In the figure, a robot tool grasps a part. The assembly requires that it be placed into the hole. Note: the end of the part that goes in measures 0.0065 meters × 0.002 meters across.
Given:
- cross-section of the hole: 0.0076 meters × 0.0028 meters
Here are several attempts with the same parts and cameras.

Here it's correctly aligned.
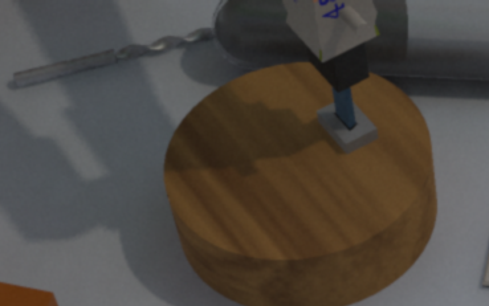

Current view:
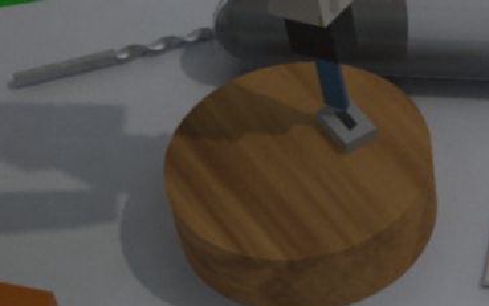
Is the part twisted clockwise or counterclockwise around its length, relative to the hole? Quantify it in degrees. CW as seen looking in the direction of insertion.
26 degrees counterclockwise

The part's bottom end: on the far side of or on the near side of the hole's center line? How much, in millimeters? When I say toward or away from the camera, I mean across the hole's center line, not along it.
4 mm to the far side

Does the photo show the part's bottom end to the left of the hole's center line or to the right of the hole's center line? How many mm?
1 mm left

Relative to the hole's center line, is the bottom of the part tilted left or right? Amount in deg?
3 degrees right
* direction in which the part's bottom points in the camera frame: [0.15, 0.70, 0.70]

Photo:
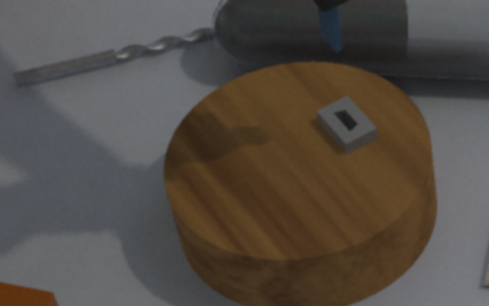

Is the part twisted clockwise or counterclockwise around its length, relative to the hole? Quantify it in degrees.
0 degrees

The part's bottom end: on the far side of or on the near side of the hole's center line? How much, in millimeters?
0 mm

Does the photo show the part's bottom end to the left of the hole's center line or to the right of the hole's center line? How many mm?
0 mm

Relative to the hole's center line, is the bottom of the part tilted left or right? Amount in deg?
0 degrees
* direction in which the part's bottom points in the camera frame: [0.07, 0.58, 0.81]

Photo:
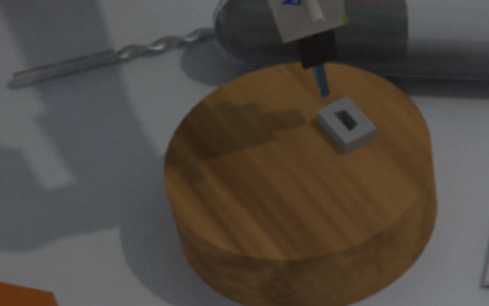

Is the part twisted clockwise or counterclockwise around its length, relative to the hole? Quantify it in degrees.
15 degrees clockwise

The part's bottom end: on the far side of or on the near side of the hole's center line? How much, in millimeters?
6 mm to the far side

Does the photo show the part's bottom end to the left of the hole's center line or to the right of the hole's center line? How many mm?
4 mm left

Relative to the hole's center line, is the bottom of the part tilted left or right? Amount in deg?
2 degrees right
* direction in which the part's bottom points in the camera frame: [0.08, 0.47, 0.88]

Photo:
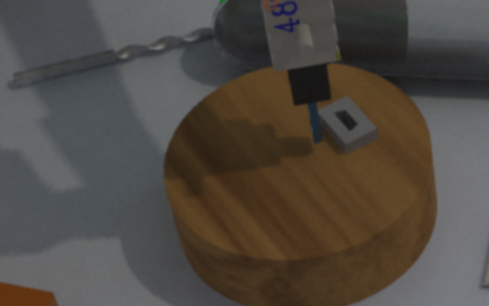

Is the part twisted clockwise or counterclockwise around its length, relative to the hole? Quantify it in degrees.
22 degrees clockwise

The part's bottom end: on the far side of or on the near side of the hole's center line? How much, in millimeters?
4 mm to the near side

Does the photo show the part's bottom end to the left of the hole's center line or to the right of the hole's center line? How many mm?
7 mm left

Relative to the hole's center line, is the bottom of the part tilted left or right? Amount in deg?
1 degree left
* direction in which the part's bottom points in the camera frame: [0.06, 0.60, 0.80]

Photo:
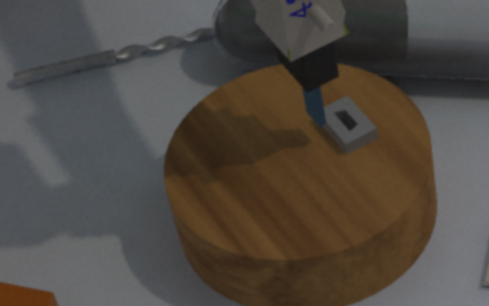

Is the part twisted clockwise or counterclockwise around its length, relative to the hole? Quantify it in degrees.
0 degrees

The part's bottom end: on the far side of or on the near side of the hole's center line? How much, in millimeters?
1 mm to the near side

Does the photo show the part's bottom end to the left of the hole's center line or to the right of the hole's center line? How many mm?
7 mm left

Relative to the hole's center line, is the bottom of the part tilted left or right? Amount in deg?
0 degrees
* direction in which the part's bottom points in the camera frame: [0.07, 0.58, 0.81]

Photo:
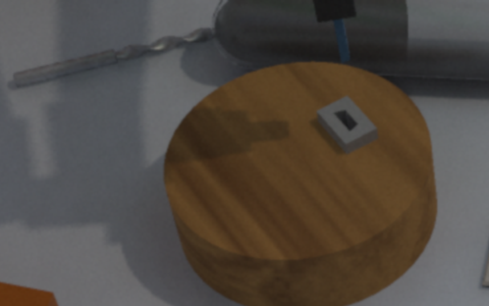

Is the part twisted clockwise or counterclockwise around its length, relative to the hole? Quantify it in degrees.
26 degrees clockwise

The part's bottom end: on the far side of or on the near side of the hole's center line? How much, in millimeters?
1 mm to the far side

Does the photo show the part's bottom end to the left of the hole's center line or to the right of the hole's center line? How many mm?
2 mm right

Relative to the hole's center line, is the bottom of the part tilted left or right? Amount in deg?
2 degrees right
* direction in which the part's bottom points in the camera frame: [0.10, 0.57, 0.82]

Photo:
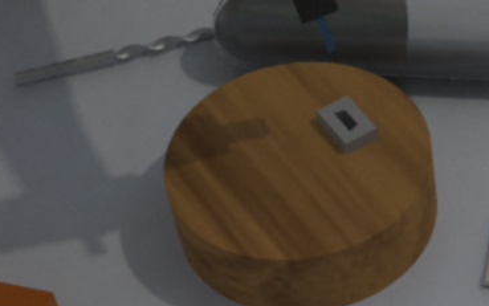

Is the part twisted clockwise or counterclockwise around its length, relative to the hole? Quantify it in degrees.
15 degrees clockwise

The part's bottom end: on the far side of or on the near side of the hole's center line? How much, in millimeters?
2 mm to the far side

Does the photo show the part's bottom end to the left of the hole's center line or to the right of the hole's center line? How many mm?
1 mm left

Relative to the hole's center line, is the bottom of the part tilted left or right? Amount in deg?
7 degrees right
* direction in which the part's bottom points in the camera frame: [0.17, 0.45, 0.88]
